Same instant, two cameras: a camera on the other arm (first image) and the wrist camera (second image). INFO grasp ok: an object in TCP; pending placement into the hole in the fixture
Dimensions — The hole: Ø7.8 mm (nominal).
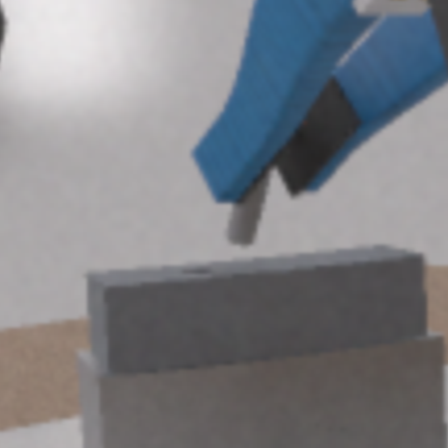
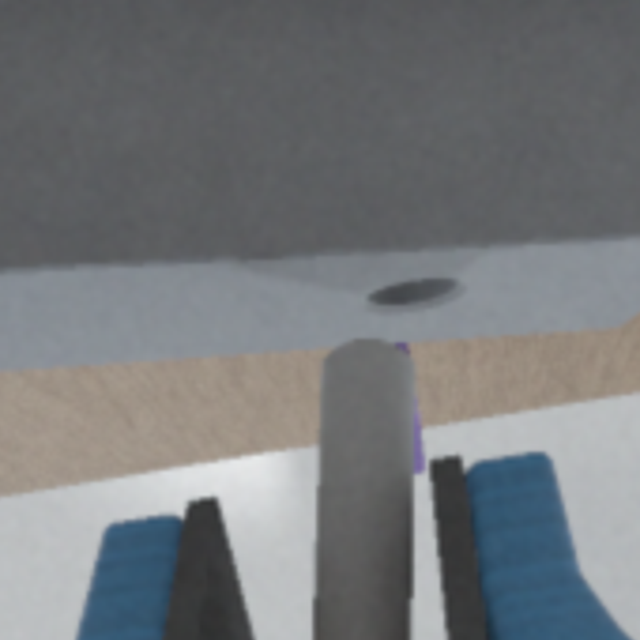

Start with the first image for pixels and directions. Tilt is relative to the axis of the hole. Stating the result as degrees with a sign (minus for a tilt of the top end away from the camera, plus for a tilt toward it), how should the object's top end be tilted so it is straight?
-8.8°
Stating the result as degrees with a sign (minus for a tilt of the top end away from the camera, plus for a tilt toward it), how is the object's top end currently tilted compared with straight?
+8.8°
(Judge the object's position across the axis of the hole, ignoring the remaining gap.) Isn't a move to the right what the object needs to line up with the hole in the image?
No
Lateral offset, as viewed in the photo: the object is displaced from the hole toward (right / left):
Right
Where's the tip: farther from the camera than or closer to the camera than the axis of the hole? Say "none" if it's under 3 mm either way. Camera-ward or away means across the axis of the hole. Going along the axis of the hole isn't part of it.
closer
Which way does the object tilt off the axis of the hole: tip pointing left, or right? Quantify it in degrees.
left, 16.5°
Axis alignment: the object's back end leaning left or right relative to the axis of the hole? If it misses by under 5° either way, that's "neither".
right
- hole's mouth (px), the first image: [198, 271]
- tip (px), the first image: [238, 242]
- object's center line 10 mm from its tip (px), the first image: [248, 203]
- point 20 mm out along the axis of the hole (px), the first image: [193, 191]
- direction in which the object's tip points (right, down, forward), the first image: [-0.23, 0.97, 0.05]
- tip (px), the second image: [368, 356]
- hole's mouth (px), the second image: [413, 296]
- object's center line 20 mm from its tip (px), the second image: [363, 599]
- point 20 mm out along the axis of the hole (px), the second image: [450, 531]
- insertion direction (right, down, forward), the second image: [-0.15, -0.98, 0.09]
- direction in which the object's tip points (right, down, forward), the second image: [0.03, -0.93, 0.36]
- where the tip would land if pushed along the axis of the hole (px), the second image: [354, 262]
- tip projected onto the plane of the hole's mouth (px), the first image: [240, 273]
